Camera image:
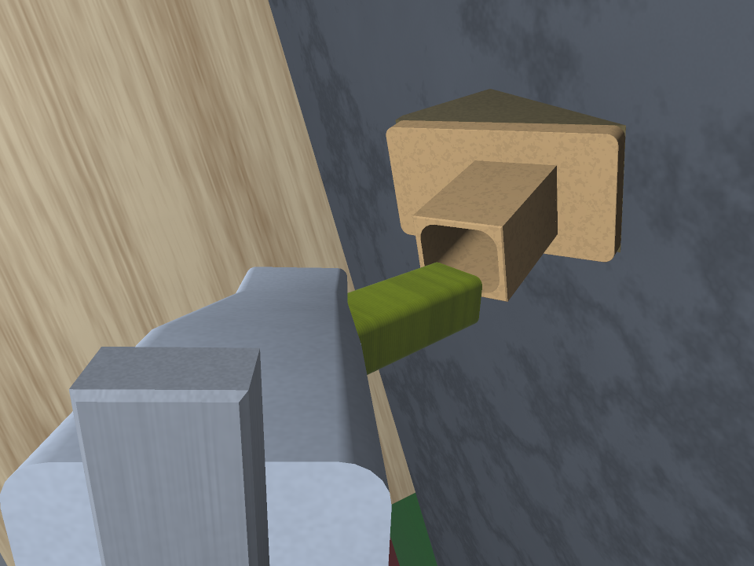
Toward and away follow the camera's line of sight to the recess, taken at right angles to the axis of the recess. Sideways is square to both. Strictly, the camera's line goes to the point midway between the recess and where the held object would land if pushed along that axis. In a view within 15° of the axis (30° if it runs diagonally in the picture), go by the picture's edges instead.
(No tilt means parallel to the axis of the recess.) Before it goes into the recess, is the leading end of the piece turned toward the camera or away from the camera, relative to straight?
away
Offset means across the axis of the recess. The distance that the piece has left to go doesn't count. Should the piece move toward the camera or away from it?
toward
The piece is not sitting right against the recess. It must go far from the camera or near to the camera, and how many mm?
Near to the camera, by 2.4 mm.
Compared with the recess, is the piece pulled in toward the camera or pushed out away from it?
Pushed out
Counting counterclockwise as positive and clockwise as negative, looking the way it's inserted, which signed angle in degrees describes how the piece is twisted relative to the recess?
-4°
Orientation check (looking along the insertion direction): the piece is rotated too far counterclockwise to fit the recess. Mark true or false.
False
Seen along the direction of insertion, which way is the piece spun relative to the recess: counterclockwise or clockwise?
It's spun clockwise.
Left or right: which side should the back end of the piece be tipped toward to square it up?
Right
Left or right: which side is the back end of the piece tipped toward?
Left
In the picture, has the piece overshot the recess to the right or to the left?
It has overshot to the right.
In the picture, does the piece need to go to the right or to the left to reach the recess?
It needs to go to the left.
